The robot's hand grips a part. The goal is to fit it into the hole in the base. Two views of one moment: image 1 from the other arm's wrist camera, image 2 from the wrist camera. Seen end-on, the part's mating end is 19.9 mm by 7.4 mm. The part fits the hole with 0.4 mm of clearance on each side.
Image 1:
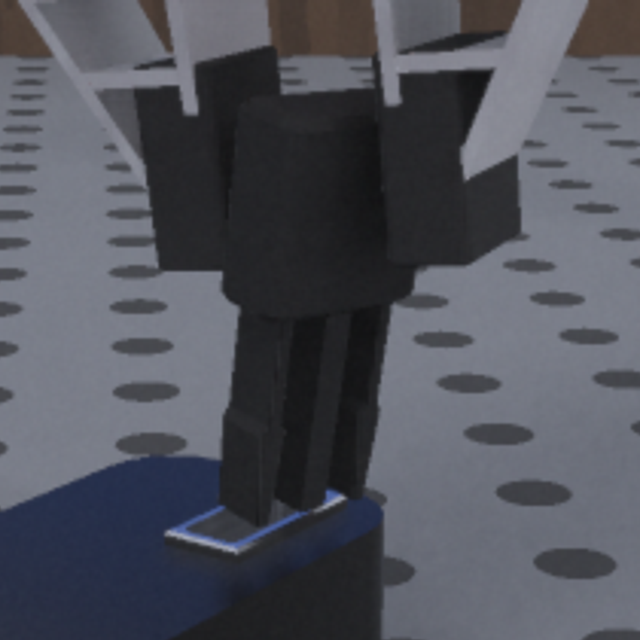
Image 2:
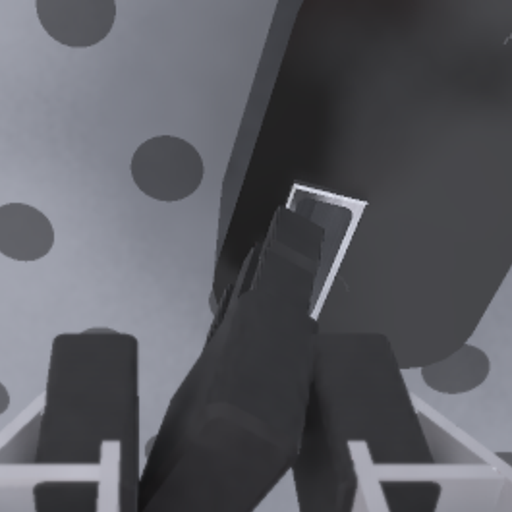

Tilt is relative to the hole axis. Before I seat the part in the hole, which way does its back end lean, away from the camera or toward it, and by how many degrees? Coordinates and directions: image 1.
Toward the camera, by 5 degrees.
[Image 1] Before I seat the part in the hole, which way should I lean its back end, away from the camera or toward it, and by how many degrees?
Away from the camera, by 5 degrees.
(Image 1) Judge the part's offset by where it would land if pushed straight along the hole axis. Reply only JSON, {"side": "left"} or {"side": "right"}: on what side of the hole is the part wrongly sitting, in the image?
{"side": "right"}
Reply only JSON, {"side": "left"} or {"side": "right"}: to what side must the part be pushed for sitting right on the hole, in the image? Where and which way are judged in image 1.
{"side": "left"}
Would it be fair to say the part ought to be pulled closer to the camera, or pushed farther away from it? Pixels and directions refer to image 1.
pushed
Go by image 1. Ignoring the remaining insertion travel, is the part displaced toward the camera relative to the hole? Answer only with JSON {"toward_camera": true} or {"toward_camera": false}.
{"toward_camera": true}
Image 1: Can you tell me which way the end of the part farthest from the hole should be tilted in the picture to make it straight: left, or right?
Left
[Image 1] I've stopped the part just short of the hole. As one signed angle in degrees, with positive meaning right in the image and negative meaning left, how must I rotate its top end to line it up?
-8°
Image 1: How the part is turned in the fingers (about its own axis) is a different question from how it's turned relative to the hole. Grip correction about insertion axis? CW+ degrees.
-24°
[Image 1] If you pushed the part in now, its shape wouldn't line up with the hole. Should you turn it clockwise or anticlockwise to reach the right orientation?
Turn it anticlockwise.
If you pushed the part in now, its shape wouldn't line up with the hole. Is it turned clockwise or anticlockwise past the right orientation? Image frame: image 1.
It's turned clockwise past it.
